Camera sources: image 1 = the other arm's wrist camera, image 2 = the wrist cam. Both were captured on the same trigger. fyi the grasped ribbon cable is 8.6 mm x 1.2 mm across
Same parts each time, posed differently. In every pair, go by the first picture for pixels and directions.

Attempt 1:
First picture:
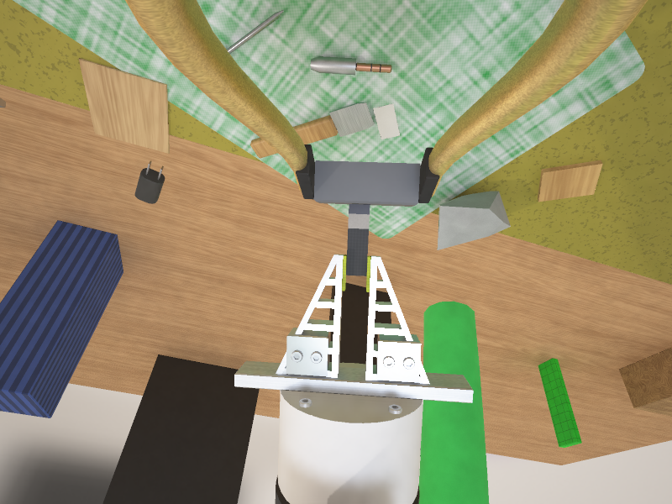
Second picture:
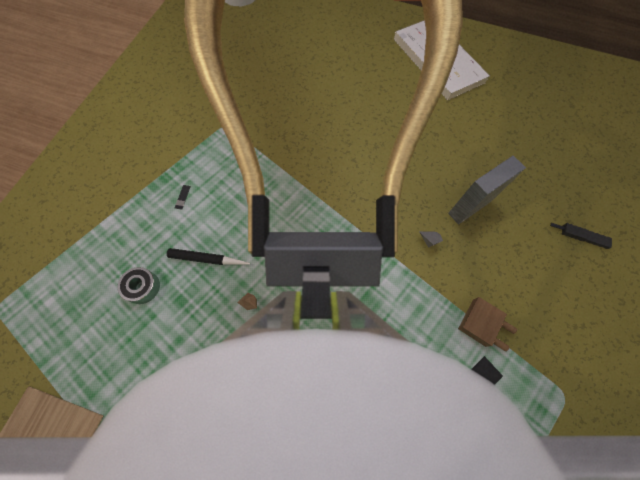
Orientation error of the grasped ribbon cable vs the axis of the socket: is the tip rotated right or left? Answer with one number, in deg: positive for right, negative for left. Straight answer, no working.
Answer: 0

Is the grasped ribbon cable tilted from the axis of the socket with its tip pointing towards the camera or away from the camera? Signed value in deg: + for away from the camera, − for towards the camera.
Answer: 0

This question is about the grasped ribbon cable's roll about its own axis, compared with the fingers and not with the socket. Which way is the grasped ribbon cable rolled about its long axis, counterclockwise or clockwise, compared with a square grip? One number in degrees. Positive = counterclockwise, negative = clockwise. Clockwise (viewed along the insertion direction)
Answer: 0

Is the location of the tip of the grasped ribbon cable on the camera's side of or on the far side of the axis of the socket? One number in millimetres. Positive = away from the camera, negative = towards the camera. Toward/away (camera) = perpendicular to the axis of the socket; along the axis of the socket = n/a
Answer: 0.0

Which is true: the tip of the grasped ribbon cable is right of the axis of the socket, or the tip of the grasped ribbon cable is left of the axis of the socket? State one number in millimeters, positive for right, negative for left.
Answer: 0.0

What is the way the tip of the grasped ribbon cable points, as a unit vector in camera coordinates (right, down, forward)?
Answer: [0.04, -1.00, -0.08]

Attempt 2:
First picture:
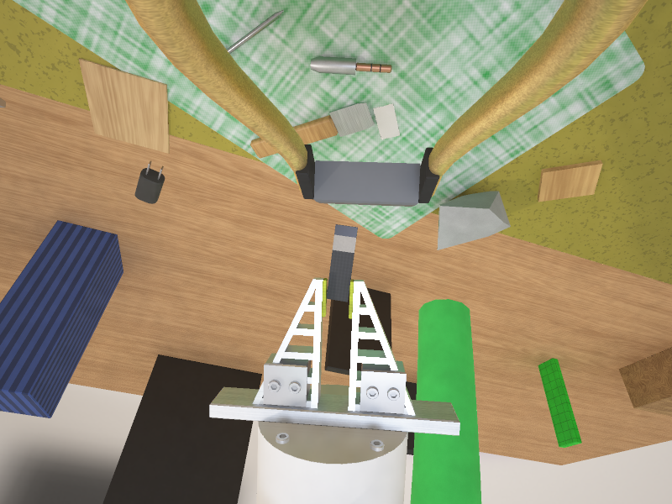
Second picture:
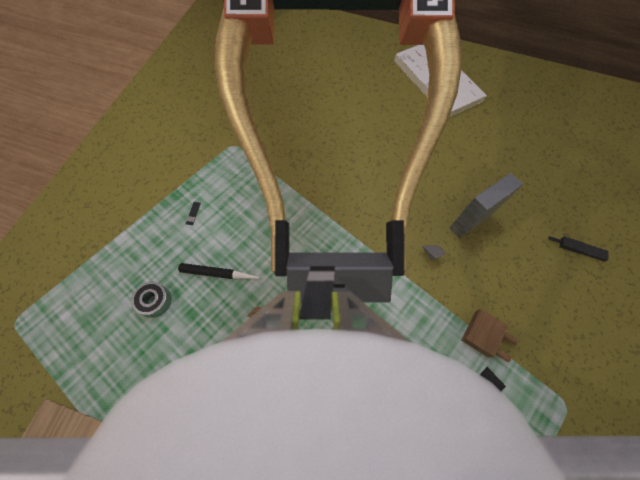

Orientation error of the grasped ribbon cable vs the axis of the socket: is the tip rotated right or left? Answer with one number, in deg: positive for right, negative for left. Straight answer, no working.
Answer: 5

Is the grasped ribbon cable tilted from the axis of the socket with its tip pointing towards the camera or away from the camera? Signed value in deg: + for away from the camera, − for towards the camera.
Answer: -4

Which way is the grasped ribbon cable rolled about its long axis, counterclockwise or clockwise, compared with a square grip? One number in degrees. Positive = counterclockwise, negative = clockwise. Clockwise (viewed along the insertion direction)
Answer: 3

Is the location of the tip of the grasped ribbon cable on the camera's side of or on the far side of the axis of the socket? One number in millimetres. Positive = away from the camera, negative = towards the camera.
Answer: -12.0

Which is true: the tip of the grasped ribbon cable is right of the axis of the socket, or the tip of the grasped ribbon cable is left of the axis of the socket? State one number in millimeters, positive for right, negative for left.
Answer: -4.7

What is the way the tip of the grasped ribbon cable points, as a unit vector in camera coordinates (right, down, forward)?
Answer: [0.13, -0.98, -0.14]

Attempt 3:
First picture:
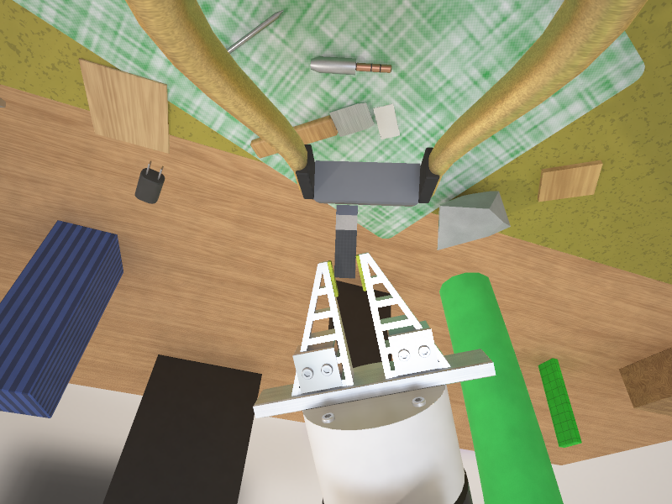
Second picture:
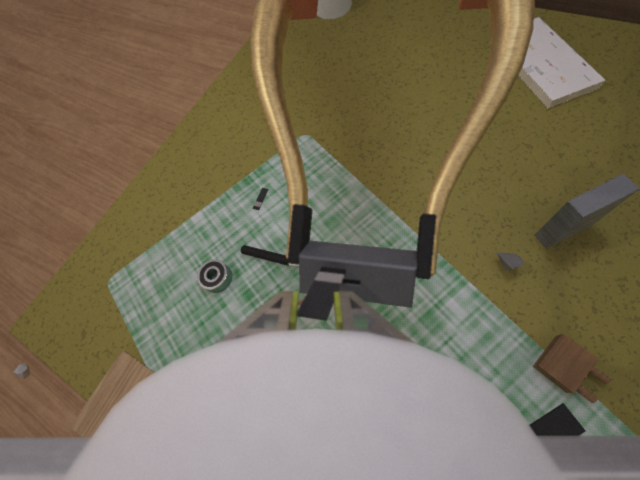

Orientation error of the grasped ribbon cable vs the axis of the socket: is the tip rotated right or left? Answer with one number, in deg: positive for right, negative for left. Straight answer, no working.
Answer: 0

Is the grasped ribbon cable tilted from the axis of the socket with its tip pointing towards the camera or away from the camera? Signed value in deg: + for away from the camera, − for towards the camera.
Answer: -1

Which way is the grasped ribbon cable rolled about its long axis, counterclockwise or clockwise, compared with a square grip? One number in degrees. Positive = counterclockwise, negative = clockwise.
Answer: 0

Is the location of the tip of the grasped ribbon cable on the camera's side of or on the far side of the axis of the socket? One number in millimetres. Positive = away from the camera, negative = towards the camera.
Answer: -4.4

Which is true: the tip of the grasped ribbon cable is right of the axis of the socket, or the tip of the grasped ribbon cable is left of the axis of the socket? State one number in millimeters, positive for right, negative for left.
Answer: -5.0

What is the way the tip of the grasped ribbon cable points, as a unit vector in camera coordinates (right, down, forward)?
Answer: [0.03, -0.99, -0.10]
